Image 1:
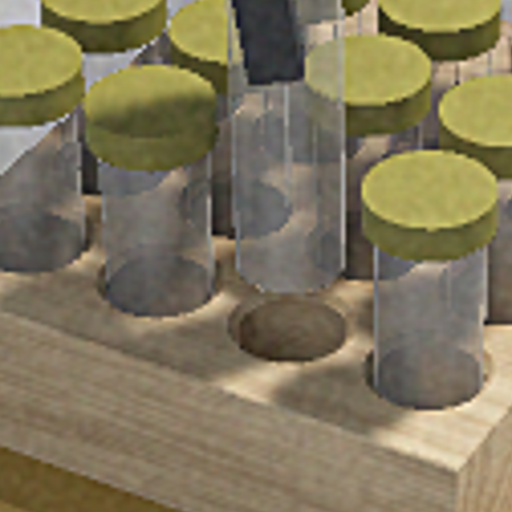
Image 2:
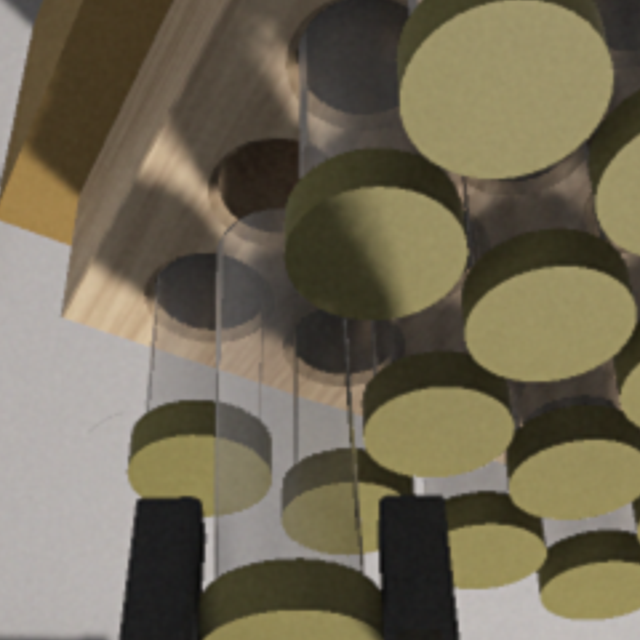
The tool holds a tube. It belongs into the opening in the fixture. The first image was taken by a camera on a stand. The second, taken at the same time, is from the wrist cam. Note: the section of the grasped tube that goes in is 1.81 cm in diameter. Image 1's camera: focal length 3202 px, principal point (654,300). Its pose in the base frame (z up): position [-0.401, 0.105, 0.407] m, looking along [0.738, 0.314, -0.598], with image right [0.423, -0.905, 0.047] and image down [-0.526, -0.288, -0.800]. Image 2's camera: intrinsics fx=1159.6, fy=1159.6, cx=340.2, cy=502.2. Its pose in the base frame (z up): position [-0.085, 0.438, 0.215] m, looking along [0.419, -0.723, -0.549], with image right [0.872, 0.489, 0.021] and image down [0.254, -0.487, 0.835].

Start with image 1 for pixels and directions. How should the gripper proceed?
It's lined up and straight, so push it straight in.
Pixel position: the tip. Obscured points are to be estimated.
(291,266)
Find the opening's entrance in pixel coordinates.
(292,323)
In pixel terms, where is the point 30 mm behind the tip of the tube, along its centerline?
(287,112)
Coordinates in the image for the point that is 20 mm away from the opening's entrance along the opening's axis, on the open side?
(290,227)
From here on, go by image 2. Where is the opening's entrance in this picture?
(279,195)
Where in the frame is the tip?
(278,251)
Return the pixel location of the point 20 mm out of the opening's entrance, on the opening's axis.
(278,291)
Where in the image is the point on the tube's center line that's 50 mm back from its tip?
(288,541)
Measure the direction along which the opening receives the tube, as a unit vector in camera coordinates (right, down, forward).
[-0.02, -0.84, 0.55]
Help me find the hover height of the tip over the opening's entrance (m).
0.0119 m
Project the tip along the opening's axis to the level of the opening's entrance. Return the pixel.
(279,195)
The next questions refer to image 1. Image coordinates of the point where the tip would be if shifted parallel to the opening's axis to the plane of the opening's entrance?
(292,323)
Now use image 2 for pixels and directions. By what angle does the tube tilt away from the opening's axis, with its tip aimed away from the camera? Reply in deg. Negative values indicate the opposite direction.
0
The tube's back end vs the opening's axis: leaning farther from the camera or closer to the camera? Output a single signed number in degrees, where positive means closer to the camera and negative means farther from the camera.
0
